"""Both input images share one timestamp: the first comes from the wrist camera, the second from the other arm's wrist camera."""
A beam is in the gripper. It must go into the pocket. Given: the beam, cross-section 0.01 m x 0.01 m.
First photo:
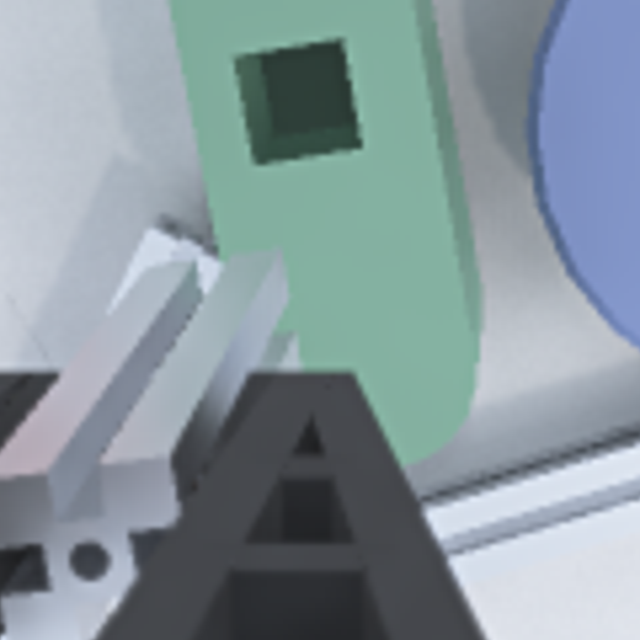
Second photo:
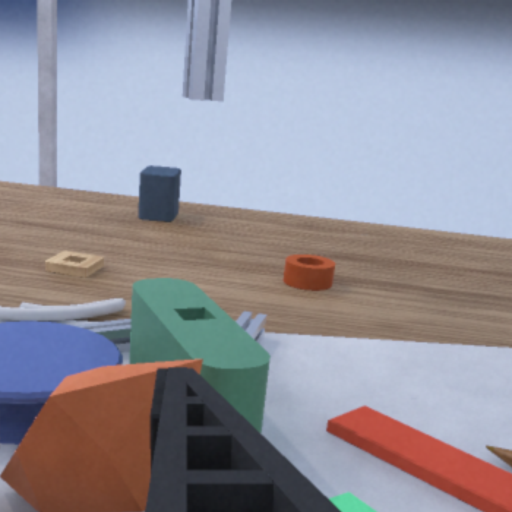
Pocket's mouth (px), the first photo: [298, 102]
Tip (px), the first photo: [225, 323]
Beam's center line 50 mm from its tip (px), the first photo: [104, 534]
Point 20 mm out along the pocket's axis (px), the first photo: [277, 131]
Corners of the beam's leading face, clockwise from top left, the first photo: [146, 266], [281, 248], [303, 379], [170, 397]
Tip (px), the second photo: [202, 99]
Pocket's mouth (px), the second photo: [194, 313]
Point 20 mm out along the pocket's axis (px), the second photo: [199, 255]
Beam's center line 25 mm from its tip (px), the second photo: [208, 9]
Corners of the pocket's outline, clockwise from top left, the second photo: [173, 308], [204, 307], [216, 318], [184, 320]
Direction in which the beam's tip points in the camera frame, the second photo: [-0.07, 0.91, 0.40]
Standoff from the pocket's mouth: 67.1 mm
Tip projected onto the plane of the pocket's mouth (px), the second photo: [188, 306]
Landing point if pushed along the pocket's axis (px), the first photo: [309, 175]
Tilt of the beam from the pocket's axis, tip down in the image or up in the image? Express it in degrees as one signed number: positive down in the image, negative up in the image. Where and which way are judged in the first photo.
0
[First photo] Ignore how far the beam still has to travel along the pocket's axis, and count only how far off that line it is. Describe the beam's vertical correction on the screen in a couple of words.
Move it up
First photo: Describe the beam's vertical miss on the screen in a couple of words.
Too far down
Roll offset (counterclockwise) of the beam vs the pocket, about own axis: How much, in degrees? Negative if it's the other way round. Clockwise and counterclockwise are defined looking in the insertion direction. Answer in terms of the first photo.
-1
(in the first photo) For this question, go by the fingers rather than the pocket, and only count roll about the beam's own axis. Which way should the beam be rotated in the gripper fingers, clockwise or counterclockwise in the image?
Clockwise
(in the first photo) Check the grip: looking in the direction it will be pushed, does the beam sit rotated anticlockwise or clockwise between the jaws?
It sits rotated anticlockwise between the jaws.
